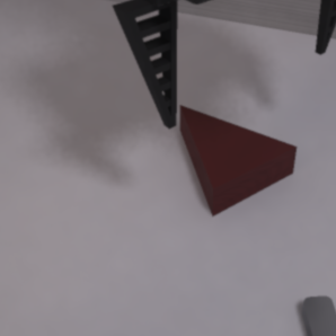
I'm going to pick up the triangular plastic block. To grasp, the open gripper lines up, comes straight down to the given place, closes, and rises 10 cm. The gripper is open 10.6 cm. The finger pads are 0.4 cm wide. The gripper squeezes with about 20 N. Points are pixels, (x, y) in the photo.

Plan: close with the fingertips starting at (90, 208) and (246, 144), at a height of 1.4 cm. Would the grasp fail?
Yes
